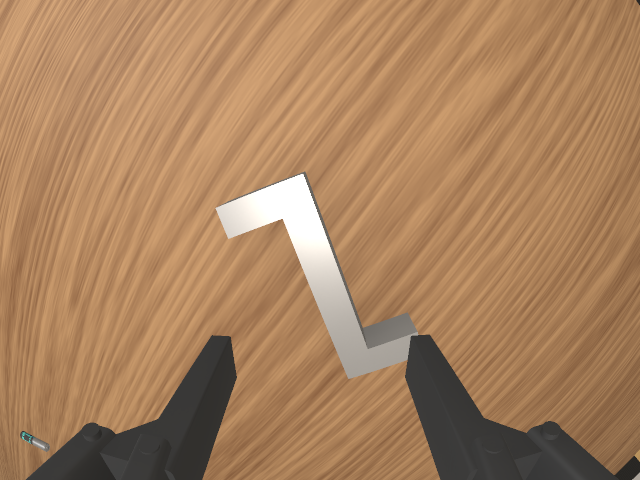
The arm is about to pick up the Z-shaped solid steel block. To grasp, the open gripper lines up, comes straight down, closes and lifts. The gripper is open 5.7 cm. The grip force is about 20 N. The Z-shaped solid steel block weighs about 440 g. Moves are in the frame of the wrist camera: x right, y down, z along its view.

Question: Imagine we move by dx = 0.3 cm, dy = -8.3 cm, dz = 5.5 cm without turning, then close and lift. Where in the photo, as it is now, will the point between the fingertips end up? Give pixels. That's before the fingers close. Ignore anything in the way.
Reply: [326, 148]

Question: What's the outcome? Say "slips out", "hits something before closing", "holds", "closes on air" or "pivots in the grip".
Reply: closes on air

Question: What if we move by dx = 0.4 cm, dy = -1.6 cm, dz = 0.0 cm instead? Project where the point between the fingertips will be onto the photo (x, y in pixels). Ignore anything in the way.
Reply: [333, 312]

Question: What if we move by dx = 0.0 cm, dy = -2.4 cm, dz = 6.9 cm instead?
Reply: [320, 268]

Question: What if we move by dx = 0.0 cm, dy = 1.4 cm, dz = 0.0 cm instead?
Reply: [320, 397]
